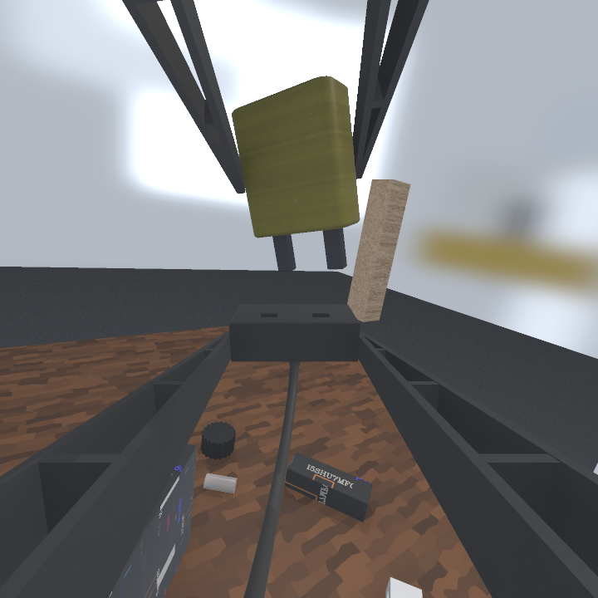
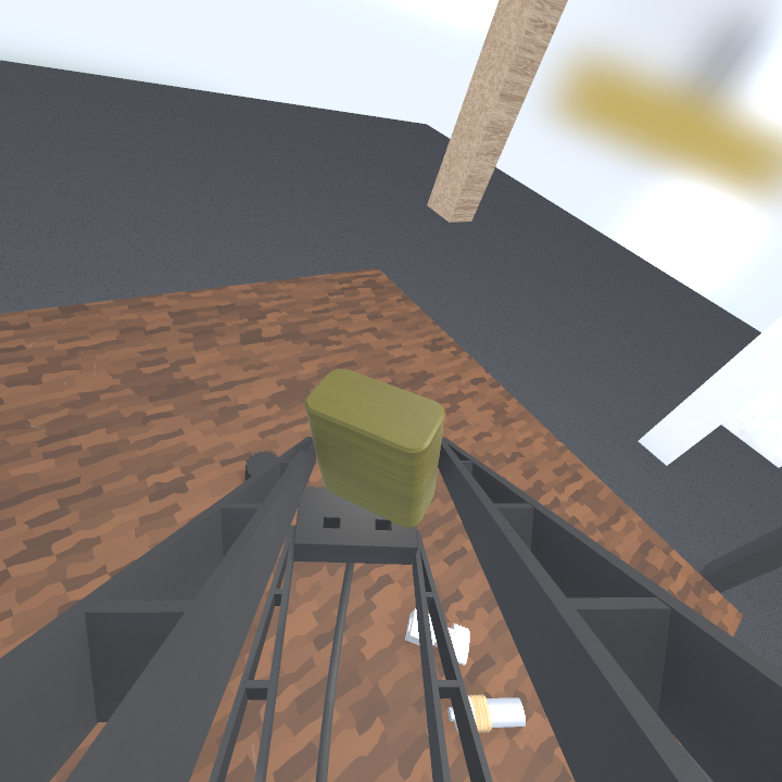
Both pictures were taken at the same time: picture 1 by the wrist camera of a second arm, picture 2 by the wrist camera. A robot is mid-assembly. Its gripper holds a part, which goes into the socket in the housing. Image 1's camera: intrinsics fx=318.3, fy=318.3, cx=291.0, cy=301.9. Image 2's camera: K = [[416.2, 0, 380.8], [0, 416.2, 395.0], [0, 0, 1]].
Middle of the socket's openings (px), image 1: (294, 315)
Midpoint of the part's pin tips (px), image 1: (311, 269)
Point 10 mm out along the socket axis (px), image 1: (294, 292)
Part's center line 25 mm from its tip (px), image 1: (302, 203)
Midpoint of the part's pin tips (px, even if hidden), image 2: (378, 507)
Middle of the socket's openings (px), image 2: (357, 523)
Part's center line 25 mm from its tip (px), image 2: (377, 471)
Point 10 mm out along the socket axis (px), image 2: (360, 511)
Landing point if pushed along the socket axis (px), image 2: (372, 532)
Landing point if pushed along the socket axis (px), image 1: (310, 317)
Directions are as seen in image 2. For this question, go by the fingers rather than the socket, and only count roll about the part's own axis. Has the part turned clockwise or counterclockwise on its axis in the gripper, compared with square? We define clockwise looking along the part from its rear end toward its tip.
Clockwise
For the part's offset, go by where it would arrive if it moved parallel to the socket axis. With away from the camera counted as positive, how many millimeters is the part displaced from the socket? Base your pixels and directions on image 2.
-2 mm
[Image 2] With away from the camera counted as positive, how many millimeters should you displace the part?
2 mm
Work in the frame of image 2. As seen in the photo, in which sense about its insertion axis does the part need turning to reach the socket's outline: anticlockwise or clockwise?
anticlockwise
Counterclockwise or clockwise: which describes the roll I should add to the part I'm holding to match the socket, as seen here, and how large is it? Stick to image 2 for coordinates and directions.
Counterclockwise, 30°.
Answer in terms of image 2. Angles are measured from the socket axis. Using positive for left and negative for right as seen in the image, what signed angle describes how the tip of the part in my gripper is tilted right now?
-9°
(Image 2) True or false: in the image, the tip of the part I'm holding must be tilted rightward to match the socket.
False
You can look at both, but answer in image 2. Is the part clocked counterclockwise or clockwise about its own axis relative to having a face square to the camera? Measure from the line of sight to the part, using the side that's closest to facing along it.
Clockwise
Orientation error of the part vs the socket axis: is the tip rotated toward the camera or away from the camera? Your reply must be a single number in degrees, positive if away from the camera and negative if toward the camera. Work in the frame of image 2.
3
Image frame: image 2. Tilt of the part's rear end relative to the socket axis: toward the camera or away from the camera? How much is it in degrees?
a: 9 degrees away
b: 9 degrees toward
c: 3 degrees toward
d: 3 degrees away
c
